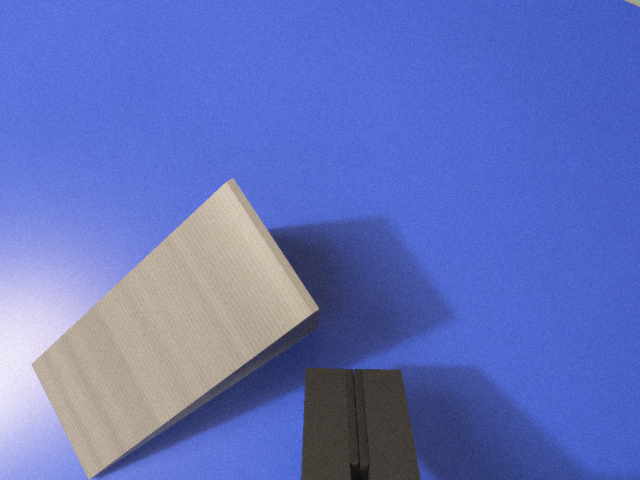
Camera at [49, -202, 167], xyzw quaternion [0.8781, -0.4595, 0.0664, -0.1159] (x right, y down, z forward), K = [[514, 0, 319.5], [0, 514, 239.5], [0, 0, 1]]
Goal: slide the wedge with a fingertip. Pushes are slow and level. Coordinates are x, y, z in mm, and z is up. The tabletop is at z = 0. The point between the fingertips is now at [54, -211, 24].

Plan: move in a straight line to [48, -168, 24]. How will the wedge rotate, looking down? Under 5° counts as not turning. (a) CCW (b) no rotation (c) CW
a

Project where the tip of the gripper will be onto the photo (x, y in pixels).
[212, 312]

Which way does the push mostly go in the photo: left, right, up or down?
left

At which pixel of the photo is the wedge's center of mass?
[200, 320]
